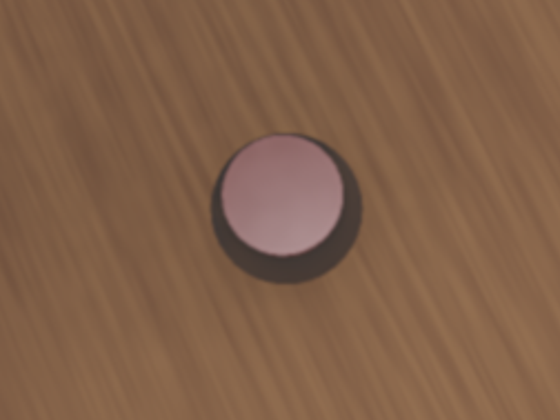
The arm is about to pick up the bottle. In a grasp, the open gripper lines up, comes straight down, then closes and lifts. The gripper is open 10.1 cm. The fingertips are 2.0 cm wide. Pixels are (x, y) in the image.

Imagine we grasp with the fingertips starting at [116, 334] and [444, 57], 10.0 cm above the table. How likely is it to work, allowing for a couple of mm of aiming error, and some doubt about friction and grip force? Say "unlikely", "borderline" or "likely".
borderline
